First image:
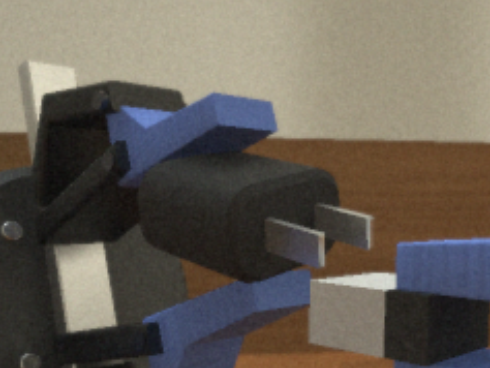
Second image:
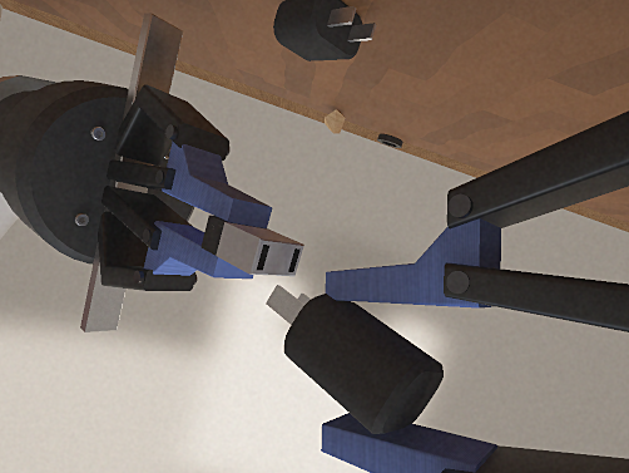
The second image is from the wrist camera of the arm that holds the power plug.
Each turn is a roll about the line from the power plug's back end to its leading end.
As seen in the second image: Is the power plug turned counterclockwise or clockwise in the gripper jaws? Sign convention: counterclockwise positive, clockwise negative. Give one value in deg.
-12

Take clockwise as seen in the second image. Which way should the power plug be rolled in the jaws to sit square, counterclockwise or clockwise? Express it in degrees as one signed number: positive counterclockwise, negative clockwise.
12

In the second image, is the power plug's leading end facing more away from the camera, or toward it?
Away
